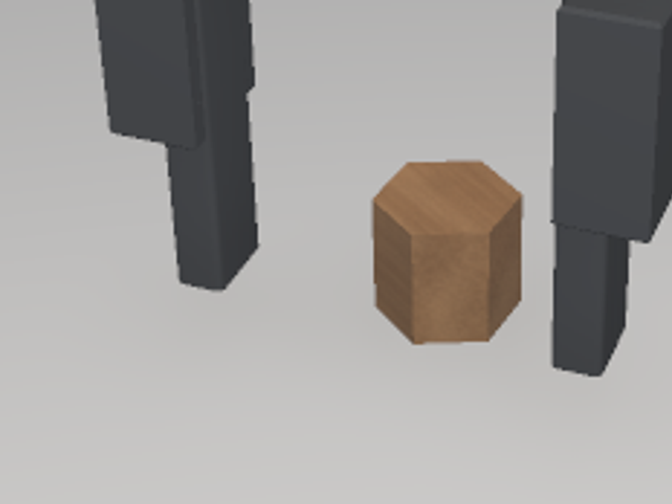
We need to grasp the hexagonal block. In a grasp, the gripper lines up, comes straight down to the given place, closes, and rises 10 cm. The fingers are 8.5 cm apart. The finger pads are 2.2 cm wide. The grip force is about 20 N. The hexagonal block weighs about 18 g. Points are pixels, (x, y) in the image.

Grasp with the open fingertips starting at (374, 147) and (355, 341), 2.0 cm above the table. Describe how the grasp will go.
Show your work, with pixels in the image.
Way in: clear.
The fingers overlap it by 1.4 cm from their tips.
They meet a corner or a slope.
That's too steep for friction to hold.
Answer: It slips out as the fingers close.
